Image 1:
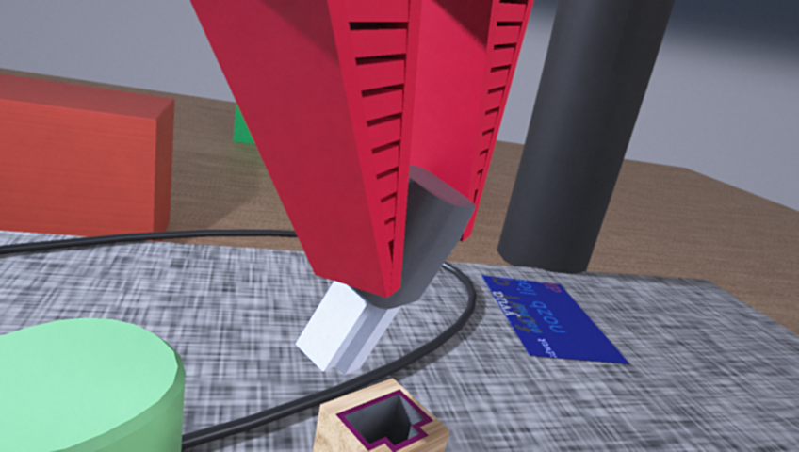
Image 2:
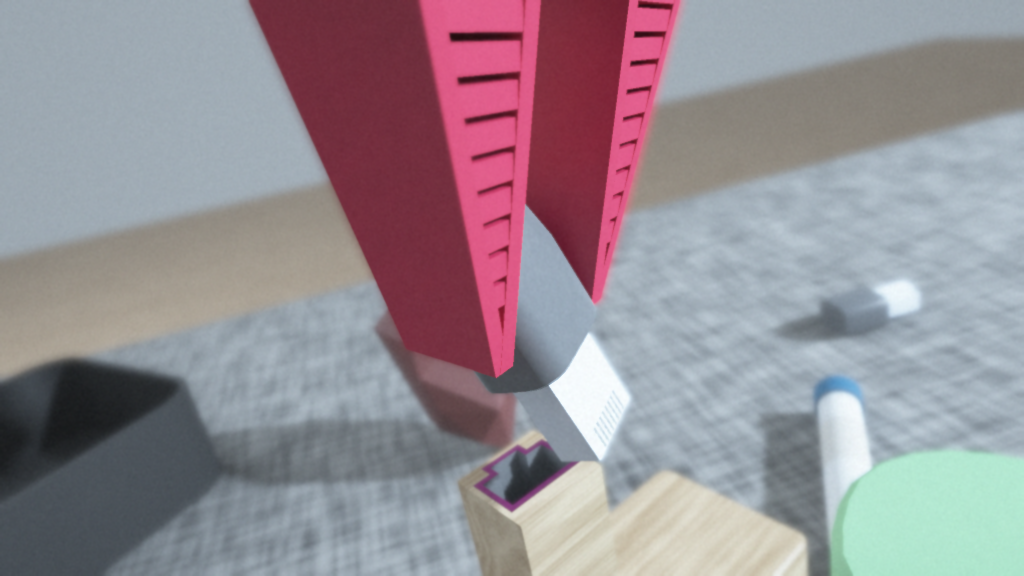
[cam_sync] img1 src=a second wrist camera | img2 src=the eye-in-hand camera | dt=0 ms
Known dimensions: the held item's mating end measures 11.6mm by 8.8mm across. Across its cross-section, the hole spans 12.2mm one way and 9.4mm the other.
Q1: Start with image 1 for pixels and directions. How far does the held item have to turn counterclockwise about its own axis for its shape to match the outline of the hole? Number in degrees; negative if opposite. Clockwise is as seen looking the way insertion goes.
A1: -17.5
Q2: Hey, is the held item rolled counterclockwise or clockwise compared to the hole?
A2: counterclockwise
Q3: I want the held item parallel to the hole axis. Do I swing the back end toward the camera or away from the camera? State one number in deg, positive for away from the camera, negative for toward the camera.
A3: -3.2
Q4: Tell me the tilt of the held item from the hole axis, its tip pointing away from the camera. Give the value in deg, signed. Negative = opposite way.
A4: -3.2
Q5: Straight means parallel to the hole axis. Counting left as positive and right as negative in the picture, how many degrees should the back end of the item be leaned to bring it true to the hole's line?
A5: 20.3°
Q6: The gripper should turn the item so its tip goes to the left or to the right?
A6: So the tip goes to the right.
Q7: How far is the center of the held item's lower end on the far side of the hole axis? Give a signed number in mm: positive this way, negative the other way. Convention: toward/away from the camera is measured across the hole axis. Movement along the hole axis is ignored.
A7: 3.6
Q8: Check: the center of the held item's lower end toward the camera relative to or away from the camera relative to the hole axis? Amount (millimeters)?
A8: 3.6 mm away
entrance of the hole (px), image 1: (385, 417)
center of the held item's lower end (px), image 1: (329, 350)
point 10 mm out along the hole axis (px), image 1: (396, 368)
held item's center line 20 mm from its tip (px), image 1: (389, 256)
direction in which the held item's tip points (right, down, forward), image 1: [-0.52, 0.82, 0.26]
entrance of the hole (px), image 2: (527, 473)
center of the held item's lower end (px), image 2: (597, 430)
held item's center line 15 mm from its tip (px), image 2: (543, 351)
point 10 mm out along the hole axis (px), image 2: (515, 418)
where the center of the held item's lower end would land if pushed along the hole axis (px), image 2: (605, 479)
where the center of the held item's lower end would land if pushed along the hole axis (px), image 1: (322, 391)
